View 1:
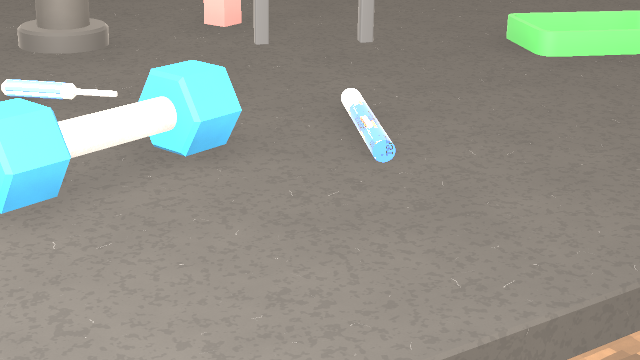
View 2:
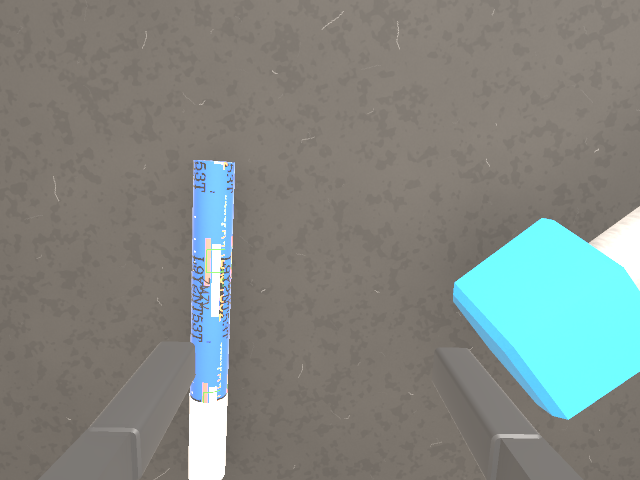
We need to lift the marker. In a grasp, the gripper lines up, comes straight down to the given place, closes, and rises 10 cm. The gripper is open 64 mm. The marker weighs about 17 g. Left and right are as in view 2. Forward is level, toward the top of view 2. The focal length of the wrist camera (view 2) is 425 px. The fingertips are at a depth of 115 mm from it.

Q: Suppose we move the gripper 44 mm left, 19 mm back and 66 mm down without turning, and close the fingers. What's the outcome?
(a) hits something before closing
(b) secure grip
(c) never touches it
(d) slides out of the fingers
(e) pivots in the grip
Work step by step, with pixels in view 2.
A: Open fingertips: (135, 331) and (285, 334)
Their height above the table: 7 mm
Way in: clear.
The fingers overlap it by 9 mm from their tips.
Width at the pads: 15 mm
Once gripped, the pads press on it head-on.
Weight: about 17 g
Center of mass: (210, 328), 2 mm horizontally from the middle of where it's gripped
The pads can hold that.
Answer: b
